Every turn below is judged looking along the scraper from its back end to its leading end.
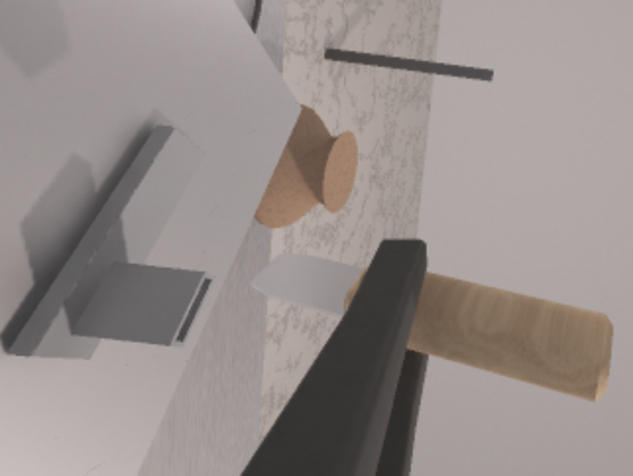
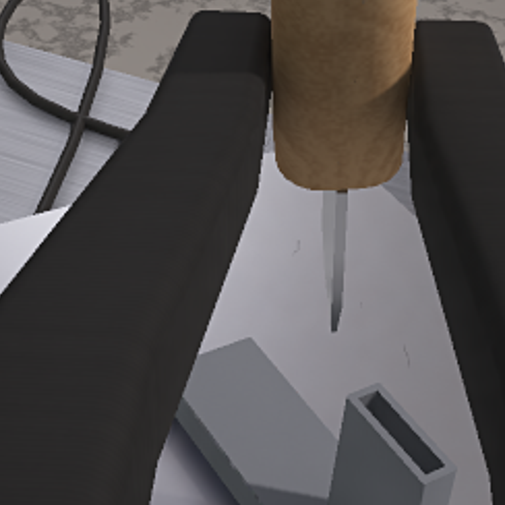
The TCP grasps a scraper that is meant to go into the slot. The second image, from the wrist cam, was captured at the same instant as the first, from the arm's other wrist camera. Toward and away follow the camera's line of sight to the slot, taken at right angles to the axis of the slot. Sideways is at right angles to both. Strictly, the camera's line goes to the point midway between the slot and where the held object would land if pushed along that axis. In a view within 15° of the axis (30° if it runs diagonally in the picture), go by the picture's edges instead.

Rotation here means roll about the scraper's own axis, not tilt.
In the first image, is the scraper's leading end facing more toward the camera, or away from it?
away

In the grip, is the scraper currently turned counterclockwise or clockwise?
counterclockwise

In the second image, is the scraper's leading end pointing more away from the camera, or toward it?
away

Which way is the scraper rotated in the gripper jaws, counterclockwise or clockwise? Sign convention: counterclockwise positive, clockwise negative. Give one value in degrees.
+7
